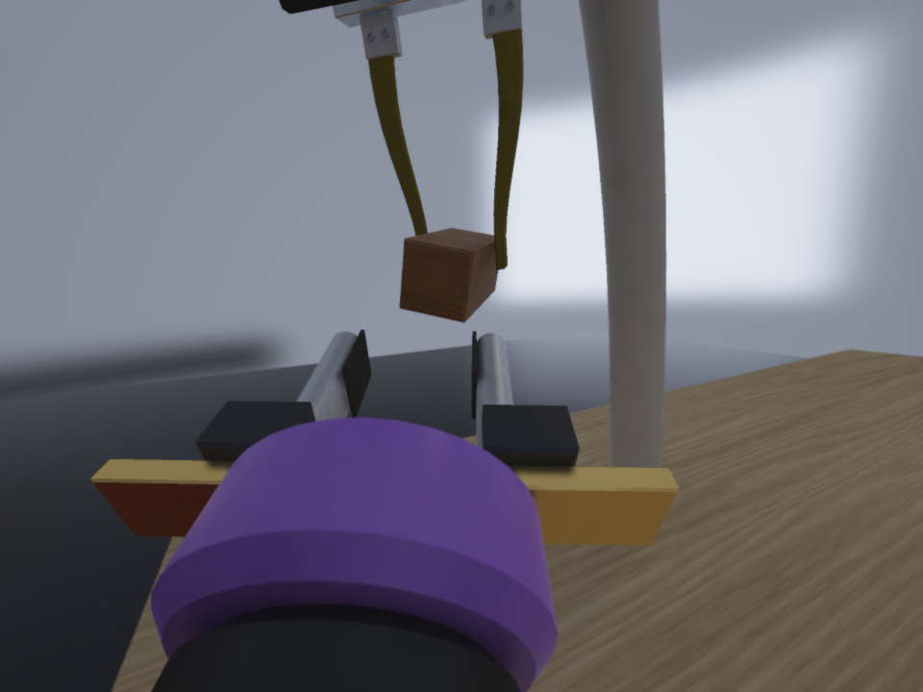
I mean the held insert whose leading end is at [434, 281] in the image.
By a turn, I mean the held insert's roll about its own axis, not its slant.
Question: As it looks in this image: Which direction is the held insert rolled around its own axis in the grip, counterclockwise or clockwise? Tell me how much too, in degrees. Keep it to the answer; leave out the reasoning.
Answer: clockwise, 13°

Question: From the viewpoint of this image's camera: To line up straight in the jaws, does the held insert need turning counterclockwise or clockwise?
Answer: counterclockwise

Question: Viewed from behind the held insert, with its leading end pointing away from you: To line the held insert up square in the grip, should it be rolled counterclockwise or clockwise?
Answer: clockwise

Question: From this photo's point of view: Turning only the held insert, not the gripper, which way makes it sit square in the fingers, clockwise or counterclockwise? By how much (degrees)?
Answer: counterclockwise, 13°
